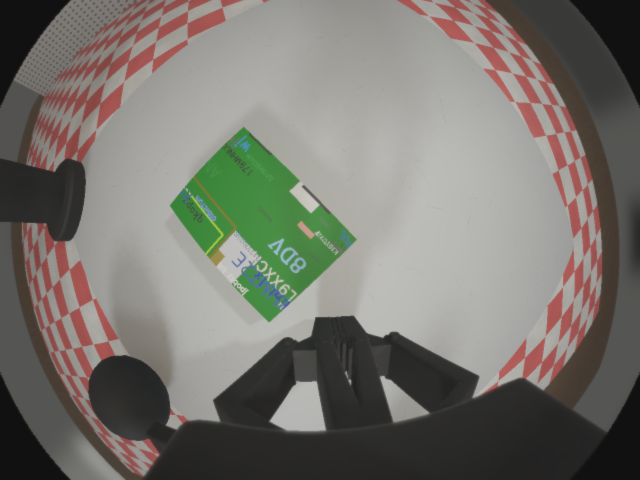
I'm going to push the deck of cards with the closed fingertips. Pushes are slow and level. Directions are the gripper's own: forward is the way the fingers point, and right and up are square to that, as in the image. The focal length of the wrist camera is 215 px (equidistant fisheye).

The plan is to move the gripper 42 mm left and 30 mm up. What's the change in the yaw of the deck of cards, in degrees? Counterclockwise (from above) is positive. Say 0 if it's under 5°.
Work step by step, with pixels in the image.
The push goes from (334, 329) to (259, 280).
In the image, it goes mostly left.
The center of mass is at (255, 221).
The push's line passes below the center of mass.
Pushing left, below the center of mass, turns it clockwise.
Answer: -26
